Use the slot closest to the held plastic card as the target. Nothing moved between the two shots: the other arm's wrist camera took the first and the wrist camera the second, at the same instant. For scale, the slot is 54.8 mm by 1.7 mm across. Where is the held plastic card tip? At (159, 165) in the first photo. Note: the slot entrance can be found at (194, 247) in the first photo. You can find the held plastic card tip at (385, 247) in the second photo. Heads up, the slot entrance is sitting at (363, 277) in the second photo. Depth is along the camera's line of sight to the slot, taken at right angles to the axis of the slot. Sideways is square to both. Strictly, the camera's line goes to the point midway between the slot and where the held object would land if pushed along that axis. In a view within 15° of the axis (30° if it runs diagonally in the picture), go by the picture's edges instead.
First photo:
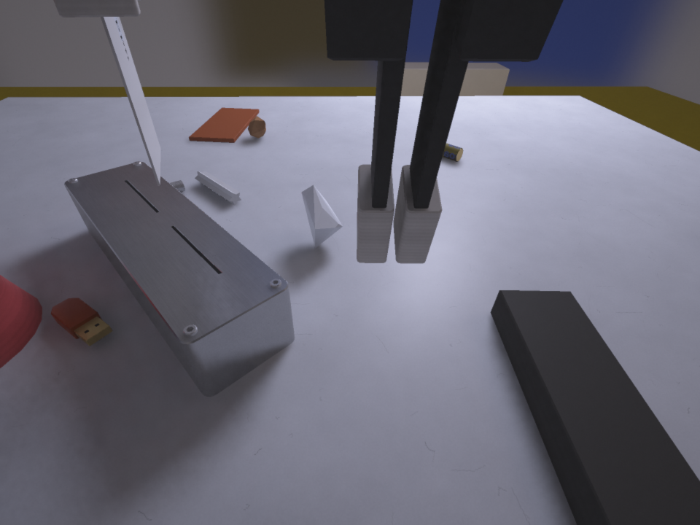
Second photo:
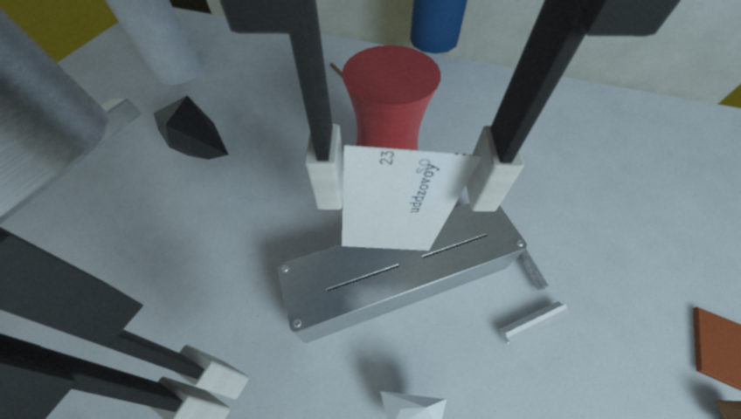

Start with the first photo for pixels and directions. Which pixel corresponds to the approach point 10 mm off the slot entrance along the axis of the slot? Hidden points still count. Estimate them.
(189, 231)
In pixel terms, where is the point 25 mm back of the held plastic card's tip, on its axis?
(141, 108)
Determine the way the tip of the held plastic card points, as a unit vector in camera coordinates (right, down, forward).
[0.01, 0.82, 0.57]
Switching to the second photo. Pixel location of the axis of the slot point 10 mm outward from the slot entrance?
(363, 272)
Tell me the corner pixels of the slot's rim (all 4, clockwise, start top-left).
(327, 289), (397, 264), (398, 266), (328, 291)
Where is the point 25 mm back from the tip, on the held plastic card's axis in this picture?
(391, 227)
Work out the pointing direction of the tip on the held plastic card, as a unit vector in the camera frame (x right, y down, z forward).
[-0.09, 0.54, 0.84]
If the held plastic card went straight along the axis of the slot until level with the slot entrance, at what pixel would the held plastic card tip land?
(383, 271)
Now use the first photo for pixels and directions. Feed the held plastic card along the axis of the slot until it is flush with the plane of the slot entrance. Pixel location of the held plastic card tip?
(182, 234)
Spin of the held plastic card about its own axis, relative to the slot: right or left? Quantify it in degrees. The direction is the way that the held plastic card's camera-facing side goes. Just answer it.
21° left
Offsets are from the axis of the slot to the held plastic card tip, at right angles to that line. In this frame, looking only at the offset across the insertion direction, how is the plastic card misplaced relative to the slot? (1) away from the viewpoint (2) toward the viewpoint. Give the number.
1
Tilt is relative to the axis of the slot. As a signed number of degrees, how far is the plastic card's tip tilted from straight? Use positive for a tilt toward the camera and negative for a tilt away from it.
+5°
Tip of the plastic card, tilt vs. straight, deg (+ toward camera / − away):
5°
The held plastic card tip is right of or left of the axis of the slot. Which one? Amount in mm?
3.4 mm left
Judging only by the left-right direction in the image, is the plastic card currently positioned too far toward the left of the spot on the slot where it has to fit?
Yes
